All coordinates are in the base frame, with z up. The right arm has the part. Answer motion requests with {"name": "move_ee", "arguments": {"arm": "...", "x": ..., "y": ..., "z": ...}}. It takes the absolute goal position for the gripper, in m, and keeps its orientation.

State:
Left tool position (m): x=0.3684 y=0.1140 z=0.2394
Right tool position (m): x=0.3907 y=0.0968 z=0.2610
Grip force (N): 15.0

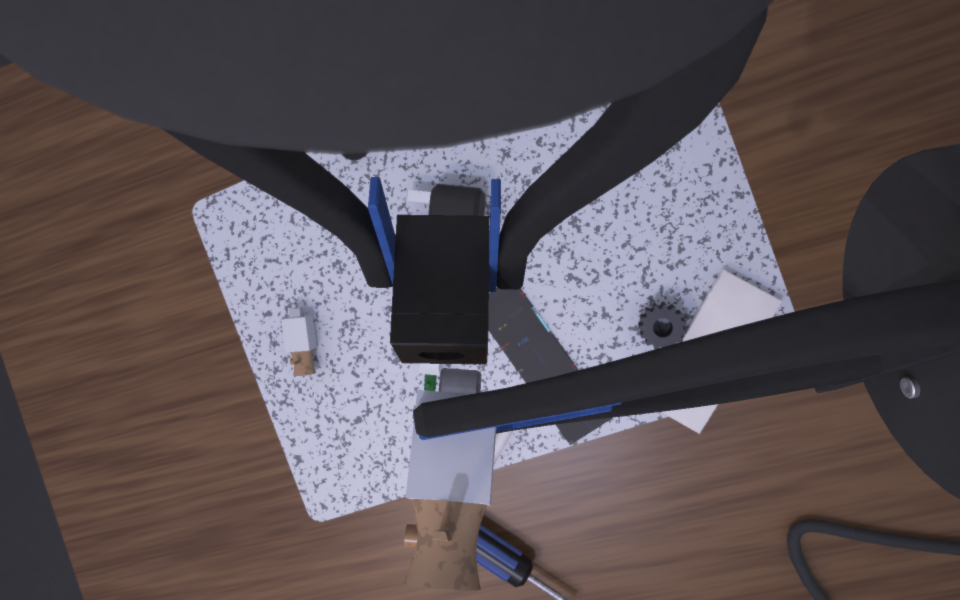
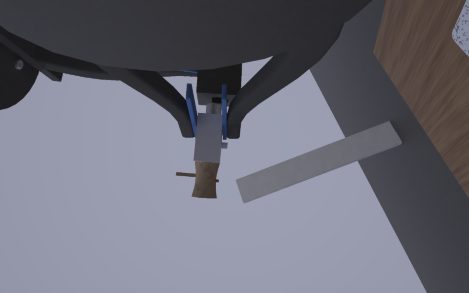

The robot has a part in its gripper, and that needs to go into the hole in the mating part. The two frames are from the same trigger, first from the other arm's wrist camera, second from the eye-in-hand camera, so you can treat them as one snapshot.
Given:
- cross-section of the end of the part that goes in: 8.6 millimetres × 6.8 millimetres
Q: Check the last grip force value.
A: 15.0 N
